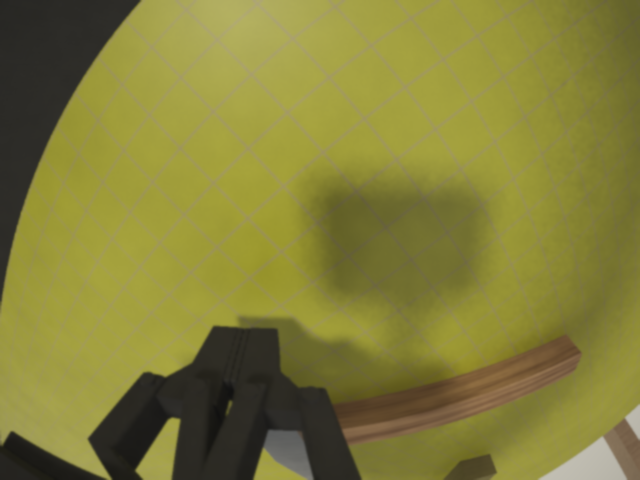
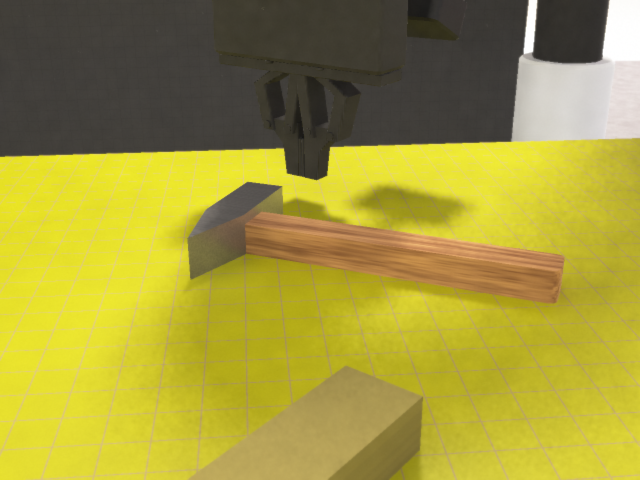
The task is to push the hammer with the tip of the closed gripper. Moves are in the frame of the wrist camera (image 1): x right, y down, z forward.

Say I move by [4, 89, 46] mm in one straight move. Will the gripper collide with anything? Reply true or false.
true
